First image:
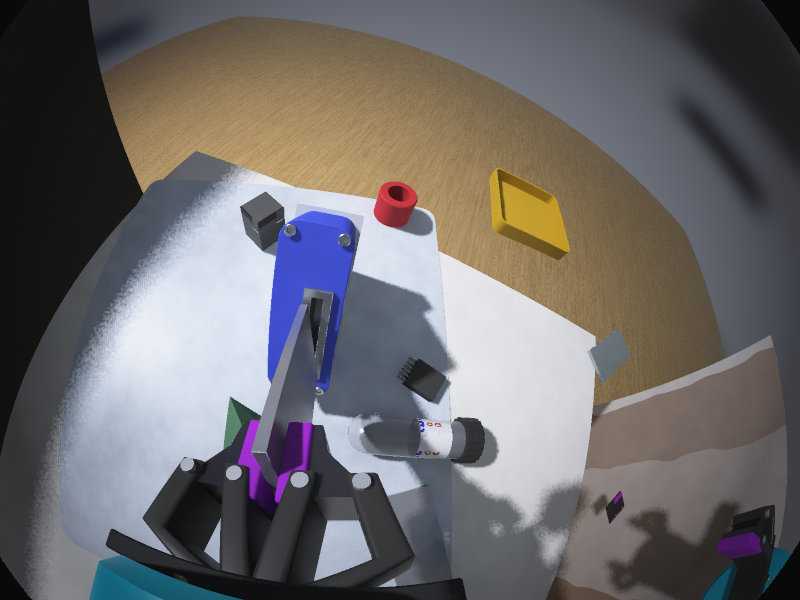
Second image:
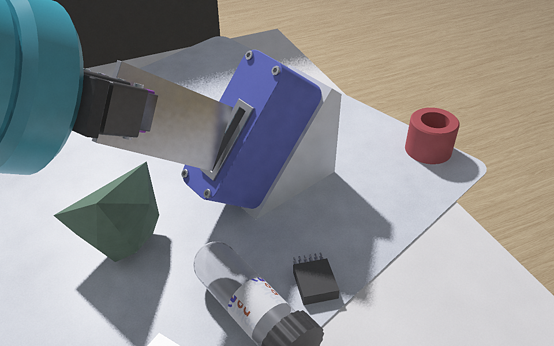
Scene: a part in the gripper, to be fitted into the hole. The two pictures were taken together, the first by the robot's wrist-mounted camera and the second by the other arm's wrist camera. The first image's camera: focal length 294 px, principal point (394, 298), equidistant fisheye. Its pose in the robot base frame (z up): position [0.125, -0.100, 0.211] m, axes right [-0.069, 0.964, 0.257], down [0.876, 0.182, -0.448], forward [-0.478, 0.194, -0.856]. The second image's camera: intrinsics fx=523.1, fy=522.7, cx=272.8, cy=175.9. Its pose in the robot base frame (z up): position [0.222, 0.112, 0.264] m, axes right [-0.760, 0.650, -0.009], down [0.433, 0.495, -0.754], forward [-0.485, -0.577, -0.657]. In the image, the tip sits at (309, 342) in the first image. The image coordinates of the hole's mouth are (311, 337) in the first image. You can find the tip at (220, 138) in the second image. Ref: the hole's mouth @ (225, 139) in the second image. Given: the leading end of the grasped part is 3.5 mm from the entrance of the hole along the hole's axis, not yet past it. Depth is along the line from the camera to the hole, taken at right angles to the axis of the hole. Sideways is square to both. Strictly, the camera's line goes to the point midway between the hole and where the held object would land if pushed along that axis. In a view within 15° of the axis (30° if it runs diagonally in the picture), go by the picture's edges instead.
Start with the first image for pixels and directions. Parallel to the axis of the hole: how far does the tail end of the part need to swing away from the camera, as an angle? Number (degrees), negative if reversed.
0

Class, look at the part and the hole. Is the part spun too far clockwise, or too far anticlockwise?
anticlockwise

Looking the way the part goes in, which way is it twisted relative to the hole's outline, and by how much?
Counterclockwise, 14°

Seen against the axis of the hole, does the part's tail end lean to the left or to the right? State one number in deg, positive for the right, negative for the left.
+1
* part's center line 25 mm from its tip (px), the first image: (302, 371)
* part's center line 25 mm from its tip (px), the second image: (192, 129)
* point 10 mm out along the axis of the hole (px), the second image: (214, 135)
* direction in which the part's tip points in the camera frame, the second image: [0.57, 0.15, 0.81]
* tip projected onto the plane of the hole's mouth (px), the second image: (224, 139)
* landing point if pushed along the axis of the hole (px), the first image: (310, 338)
